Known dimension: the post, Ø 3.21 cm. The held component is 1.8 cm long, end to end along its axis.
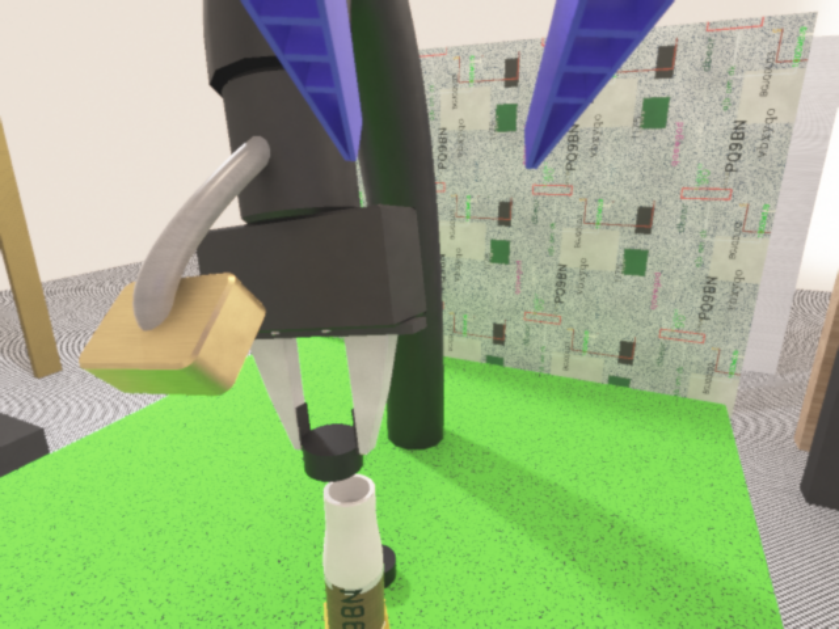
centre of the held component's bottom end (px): (334, 464)
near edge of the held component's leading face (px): (334, 482)
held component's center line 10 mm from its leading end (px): (333, 450)
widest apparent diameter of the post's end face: 49 px
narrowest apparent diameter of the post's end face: 31 px
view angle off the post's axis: 53 degrees
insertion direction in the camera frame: [0.00, 0.95, 0.31]
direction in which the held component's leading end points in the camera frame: [0.01, 0.95, 0.31]
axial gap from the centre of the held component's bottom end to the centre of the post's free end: 19.4 mm
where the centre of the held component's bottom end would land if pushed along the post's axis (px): (335, 490)
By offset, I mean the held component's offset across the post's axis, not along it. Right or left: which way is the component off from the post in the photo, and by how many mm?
Left, 8.4 mm
